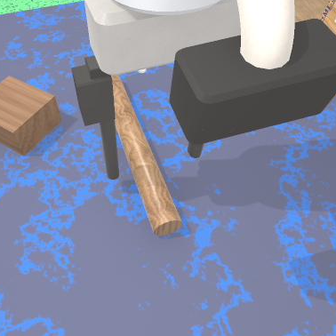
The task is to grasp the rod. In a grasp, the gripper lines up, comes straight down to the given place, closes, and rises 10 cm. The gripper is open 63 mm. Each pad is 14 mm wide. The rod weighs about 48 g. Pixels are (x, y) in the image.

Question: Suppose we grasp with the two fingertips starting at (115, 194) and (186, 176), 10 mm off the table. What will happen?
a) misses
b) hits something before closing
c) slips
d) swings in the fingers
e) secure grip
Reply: e
